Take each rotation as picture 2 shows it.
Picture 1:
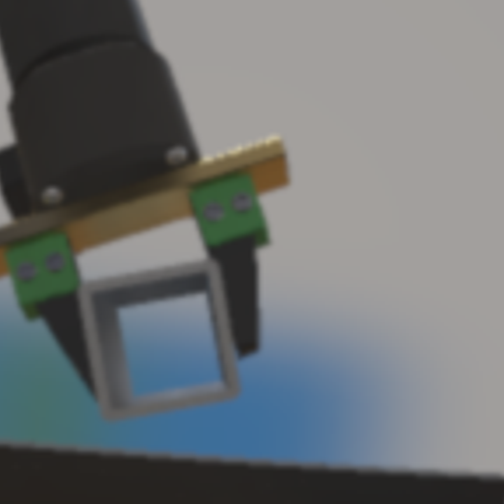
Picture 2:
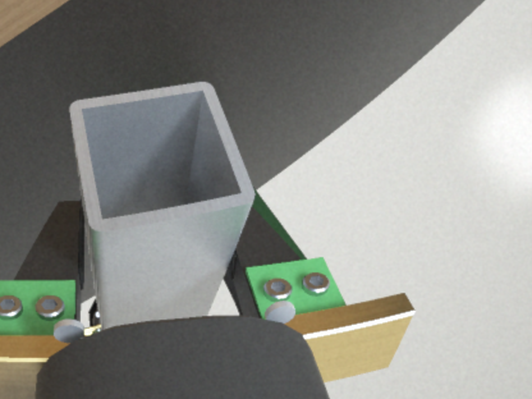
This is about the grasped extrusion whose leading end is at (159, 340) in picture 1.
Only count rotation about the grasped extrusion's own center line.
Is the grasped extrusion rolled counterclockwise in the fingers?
Yes
